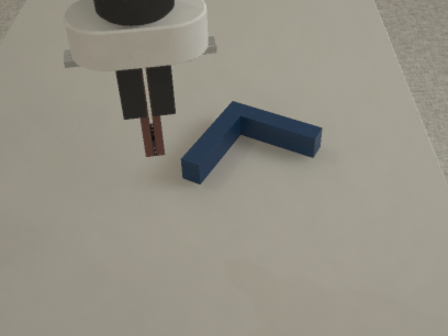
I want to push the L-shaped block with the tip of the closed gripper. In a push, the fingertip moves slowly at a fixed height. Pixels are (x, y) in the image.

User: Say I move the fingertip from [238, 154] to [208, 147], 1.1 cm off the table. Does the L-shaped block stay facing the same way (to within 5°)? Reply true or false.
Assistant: false
